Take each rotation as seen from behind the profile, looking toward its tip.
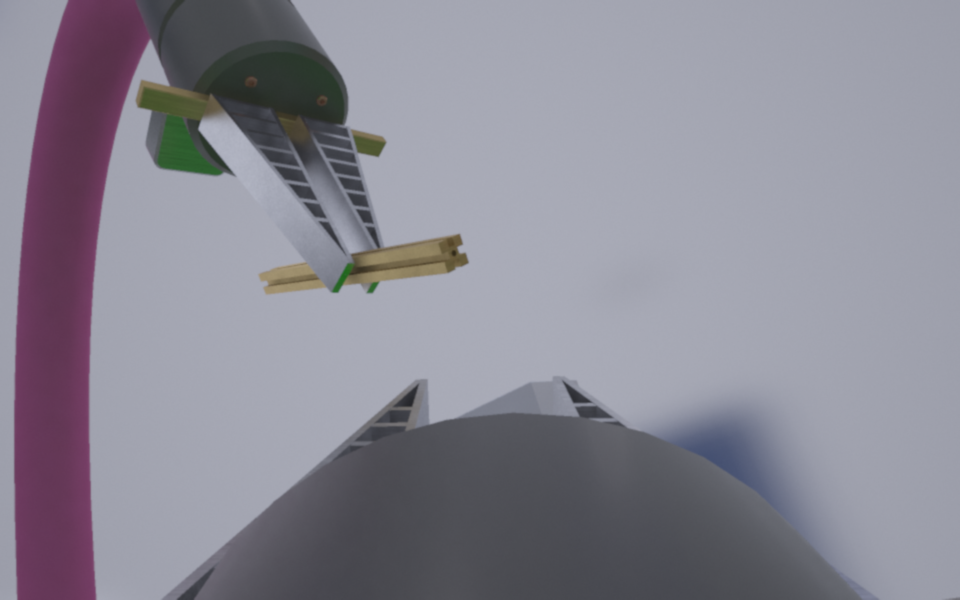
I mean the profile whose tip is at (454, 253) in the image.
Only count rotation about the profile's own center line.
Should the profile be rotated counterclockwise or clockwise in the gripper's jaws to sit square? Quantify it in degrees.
22° counterclockwise

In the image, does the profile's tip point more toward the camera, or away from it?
toward

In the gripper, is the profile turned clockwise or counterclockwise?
clockwise
